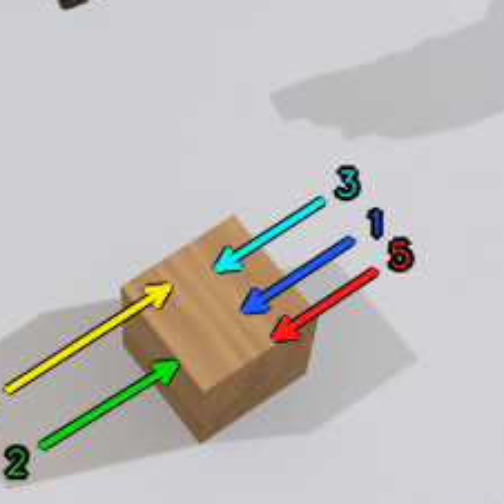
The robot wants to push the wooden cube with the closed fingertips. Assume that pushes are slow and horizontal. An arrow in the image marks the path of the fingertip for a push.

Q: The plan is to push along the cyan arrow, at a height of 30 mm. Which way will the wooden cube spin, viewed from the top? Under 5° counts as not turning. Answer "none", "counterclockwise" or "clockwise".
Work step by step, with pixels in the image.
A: The push goes from [321, 201] to [218, 267].
In the image, it goes mostly left.
The center of mass is at [216, 331]. Projected to the push's height, it's at [217, 321].
The push's line passes above the center of mass.
Pushing left, above the center of mass, turns it counterclockwise.
Answer: counterclockwise
